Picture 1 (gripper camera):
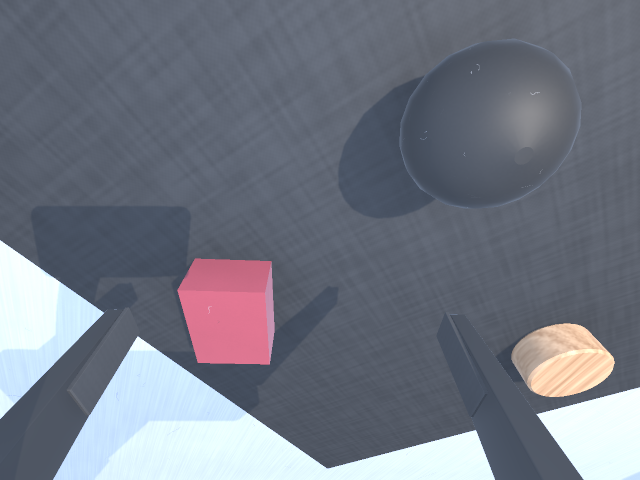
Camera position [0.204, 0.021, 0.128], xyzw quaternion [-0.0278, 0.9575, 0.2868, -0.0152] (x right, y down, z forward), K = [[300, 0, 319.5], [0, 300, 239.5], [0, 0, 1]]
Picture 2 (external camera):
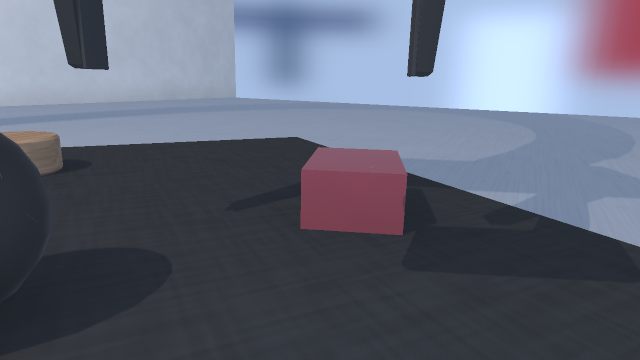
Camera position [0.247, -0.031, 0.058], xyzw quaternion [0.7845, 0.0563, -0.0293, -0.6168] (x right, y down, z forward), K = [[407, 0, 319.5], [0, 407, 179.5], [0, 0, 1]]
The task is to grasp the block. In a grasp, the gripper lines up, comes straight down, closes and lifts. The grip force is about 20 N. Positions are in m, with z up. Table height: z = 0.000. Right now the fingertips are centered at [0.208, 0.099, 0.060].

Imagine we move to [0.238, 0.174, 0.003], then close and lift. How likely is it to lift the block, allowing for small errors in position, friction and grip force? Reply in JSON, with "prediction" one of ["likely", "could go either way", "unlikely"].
{"prediction": "likely"}

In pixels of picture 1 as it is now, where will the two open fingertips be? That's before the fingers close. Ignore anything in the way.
[164, 330] and [327, 332]

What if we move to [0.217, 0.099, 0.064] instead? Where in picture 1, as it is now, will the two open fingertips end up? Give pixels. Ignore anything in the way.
[99, 328] and [417, 332]

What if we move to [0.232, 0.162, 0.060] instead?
[117, 416] and [347, 417]
